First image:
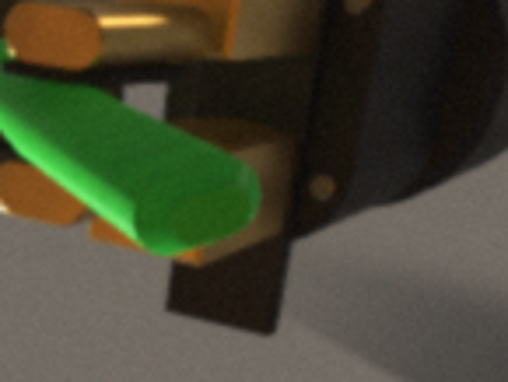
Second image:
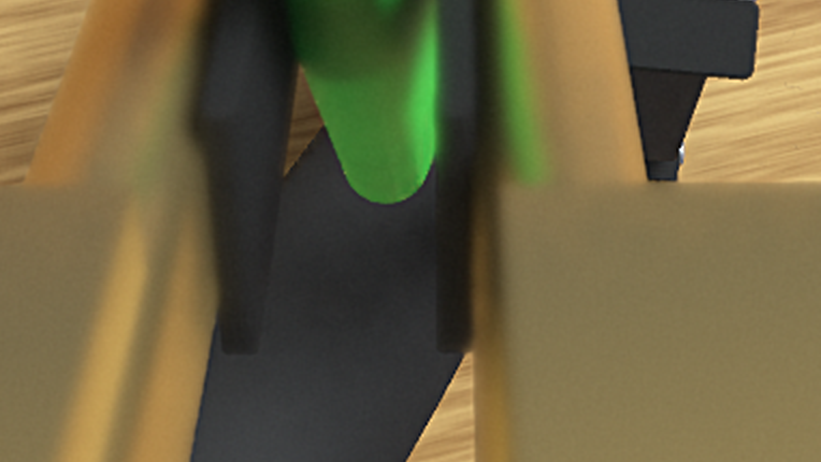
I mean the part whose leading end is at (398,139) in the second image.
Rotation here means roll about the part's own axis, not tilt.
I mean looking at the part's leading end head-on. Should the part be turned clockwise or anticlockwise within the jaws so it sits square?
clockwise
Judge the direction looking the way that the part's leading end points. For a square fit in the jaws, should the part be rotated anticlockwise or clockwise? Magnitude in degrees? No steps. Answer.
anticlockwise, 20 degrees
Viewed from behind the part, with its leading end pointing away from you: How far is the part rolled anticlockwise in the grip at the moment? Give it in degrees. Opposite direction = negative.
-20
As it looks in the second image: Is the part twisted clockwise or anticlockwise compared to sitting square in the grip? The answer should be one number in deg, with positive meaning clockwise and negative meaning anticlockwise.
20
